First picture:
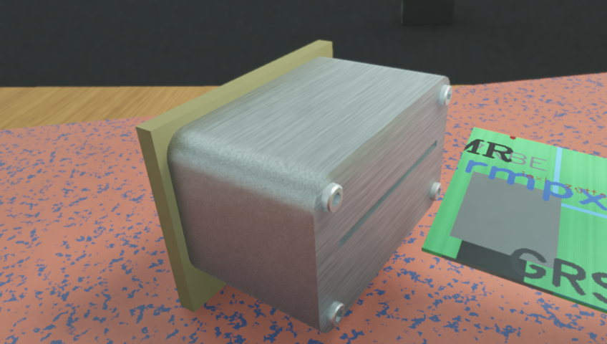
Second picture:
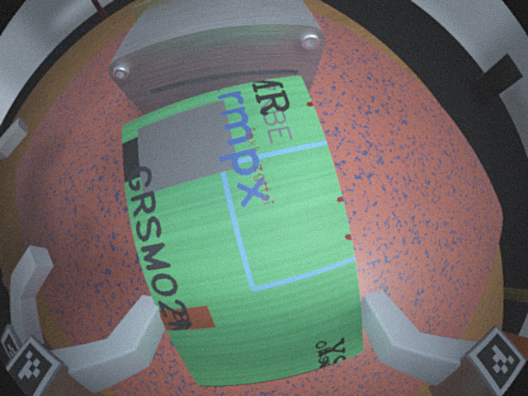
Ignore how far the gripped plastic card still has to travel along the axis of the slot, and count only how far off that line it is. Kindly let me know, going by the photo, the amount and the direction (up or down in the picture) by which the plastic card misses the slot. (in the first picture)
Up, 5.8 mm
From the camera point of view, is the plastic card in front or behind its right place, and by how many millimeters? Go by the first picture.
In front, 6.0 mm
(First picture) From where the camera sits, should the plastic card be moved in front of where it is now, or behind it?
behind
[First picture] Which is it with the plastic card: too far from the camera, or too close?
Too close to the camera, 6.0 mm.
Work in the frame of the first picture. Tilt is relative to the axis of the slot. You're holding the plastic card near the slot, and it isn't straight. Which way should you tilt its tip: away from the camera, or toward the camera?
away
